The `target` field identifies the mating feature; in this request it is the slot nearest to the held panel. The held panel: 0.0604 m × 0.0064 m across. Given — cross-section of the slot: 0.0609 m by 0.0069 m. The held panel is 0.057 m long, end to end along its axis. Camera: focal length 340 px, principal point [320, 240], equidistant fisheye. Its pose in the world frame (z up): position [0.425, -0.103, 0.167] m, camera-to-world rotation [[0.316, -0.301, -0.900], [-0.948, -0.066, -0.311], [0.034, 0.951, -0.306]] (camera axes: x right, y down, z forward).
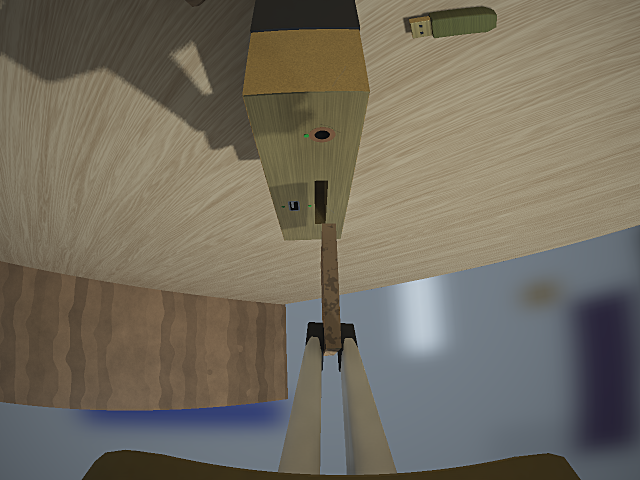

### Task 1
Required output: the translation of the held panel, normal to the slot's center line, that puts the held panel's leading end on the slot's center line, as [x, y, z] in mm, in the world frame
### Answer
[-4.2, 1.2, 0.0]
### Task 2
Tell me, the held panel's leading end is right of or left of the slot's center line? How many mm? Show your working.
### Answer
Leading end at [327, 246], slot at [320, 205]
Gap along the axis ≈ 26.2 mm
Pushed straight in, it lands at [325, 202]
Its miss has a component of 4.5 px right
Scale that way ≈ 1.75 px/mm
Offset = 4.5 / 1.75 = 2.6 mm
So: Right, 2.6 mm
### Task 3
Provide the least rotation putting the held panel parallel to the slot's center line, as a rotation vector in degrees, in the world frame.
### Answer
[2, -4, 0]
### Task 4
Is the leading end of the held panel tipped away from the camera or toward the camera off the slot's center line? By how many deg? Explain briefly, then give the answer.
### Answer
If it were straight, the held panel would be seen about 73° from end-on
It's seen about 69° from end-on
Its tail end leans 73 - 69 = 4° toward the camera, so its leading end points away from the camera
So: Away, 4 degrees
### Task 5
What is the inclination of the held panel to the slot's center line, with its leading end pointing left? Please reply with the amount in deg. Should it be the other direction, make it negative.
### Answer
0
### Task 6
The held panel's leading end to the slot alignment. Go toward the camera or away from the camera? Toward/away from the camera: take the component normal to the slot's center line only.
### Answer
Away
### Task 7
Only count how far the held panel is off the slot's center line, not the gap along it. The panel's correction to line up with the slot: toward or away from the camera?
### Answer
Away
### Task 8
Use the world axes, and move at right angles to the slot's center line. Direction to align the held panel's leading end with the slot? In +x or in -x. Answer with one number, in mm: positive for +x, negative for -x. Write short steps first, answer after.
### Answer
Move right ≈ -2.6 mm, along [0.34, -0.94, 0.00]
Move away from the camera ≈ 3.6 mm, along [-0.94, -0.34, 0.00]
x: -2.6 × 0.34 + 3.6 × -0.94 = -4.3 mm
So: -4.3
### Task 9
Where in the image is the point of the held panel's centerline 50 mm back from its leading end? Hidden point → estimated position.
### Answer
[330, 339]
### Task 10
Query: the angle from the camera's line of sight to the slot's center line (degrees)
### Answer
66 degrees
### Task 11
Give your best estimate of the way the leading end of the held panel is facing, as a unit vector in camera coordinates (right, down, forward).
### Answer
[-0.03, -0.93, 0.38]
